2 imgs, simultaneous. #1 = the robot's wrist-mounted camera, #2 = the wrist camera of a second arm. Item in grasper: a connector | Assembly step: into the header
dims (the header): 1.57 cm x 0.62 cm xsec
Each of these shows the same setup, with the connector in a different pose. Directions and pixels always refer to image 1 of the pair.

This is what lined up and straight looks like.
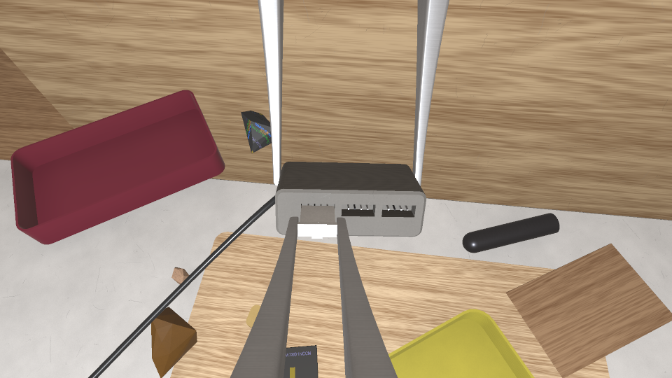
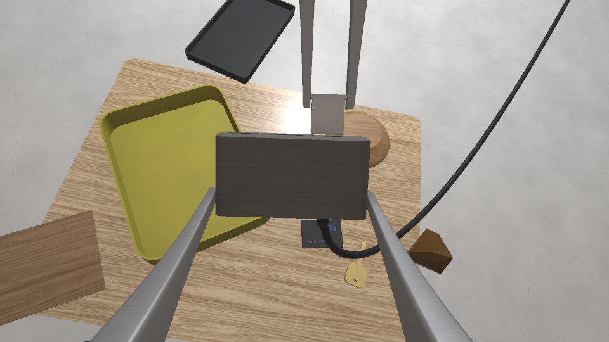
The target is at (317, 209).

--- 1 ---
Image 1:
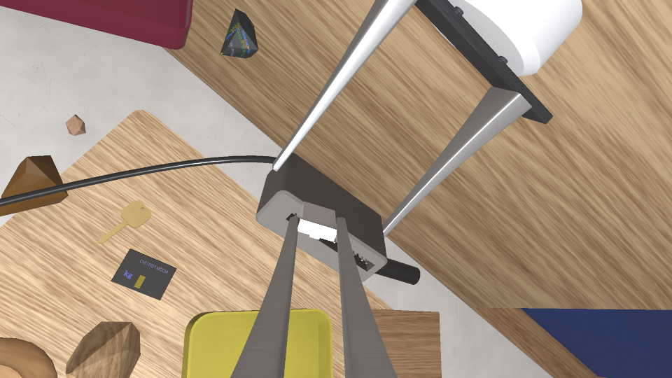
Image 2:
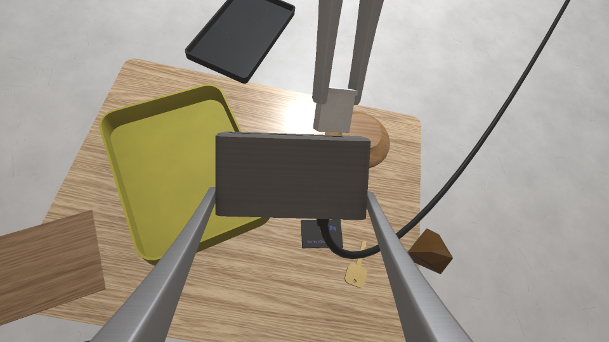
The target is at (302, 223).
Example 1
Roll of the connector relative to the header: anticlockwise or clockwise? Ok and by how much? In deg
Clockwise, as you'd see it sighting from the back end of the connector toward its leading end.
anticlockwise, 21°
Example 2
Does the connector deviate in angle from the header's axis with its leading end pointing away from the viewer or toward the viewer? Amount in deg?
away, 10°
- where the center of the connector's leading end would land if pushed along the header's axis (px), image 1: (318, 207)
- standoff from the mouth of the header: 2.9 mm
